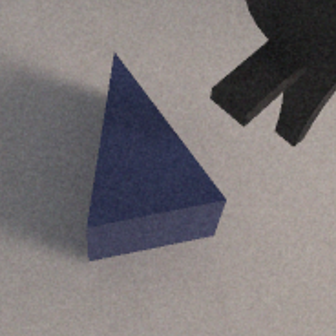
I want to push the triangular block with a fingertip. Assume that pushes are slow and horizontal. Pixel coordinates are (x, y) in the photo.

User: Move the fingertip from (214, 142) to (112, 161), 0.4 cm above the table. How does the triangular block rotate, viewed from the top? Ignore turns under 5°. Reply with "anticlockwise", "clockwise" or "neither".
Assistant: anticlockwise

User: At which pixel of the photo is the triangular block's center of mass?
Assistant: (139, 174)
